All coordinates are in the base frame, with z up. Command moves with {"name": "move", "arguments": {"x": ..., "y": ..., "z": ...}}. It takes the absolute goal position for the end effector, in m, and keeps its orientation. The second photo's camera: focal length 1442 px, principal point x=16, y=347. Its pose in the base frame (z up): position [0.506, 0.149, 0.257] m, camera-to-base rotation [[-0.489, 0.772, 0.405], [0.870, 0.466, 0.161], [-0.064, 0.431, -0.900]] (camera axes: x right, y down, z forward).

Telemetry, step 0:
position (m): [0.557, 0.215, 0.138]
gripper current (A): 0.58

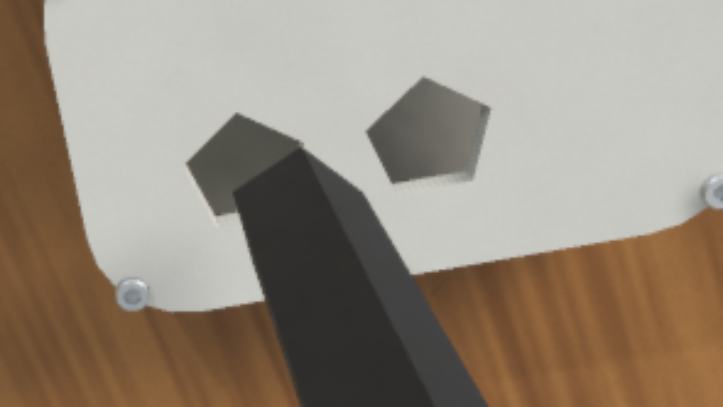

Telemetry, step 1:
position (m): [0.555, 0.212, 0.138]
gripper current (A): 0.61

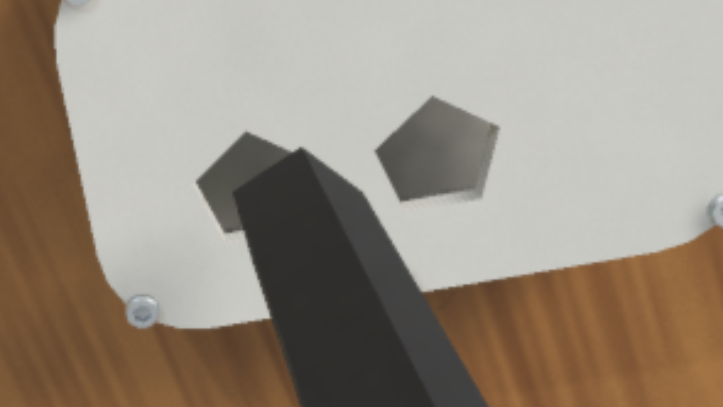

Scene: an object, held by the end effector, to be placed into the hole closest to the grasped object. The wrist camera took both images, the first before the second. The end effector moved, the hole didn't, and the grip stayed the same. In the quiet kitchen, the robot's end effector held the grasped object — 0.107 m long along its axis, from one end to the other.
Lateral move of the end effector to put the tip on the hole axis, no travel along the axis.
{"name": "move", "arguments": {"x": 0.560, "y": 0.210, "z": 0.138}}

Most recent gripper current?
0.61 A
